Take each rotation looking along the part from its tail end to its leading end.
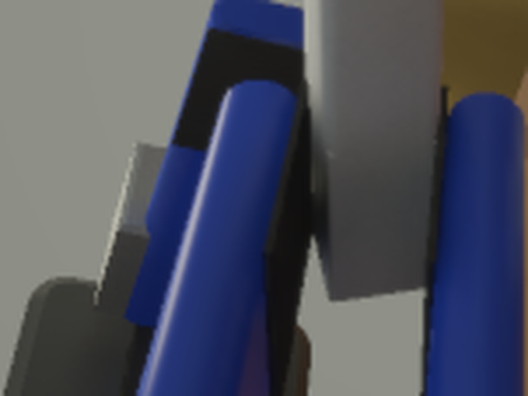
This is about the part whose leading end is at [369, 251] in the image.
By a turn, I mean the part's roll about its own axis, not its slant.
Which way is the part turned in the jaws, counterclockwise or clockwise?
Counterclockwise
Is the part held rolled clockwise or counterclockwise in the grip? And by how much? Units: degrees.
Counterclockwise, 16°
